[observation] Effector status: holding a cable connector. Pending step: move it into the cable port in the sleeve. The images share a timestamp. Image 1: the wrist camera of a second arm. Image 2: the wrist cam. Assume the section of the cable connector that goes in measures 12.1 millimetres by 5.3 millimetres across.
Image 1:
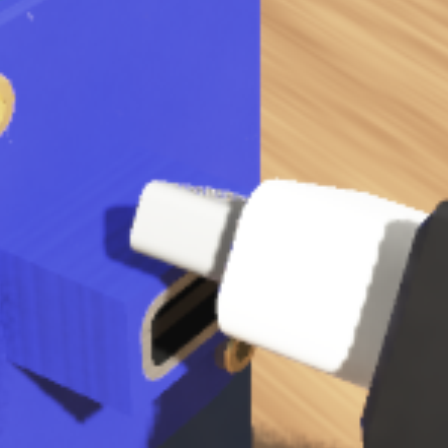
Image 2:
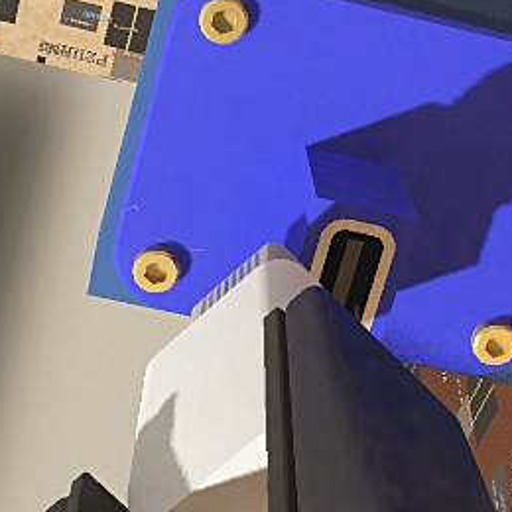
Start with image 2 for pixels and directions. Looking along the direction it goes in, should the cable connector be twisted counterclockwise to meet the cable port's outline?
Yes.
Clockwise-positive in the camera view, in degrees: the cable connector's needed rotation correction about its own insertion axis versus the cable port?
-32°
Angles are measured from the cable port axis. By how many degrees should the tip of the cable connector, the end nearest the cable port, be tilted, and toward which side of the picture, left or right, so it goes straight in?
2° to the left
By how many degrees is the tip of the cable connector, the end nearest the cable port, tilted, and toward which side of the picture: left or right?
2° to the right
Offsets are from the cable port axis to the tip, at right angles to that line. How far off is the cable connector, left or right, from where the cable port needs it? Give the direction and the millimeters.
9.7 mm left
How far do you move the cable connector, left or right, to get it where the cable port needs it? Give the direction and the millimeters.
9.7 mm right
